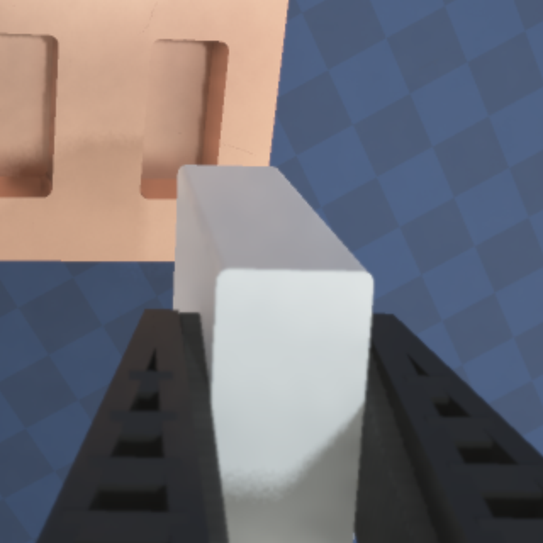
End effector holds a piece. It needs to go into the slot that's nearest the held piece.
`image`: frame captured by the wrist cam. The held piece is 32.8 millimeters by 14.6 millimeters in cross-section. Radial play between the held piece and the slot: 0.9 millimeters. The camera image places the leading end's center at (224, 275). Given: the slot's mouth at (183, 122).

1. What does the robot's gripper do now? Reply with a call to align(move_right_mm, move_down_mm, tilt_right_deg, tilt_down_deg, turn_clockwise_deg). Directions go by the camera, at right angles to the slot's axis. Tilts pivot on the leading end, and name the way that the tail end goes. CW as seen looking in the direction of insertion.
align(7.2, -5.4, 7, 7, 2)
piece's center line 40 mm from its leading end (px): (270, 394)
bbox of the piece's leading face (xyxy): [170, 164, 280, 380]
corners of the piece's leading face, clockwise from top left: (178, 164), (280, 166), (268, 380), (170, 378)
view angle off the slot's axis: 20 degrees
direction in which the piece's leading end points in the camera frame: [0.00, -0.20, 0.98]
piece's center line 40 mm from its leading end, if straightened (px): (315, 432)
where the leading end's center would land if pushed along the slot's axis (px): (149, 147)
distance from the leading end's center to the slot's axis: 9.0 mm
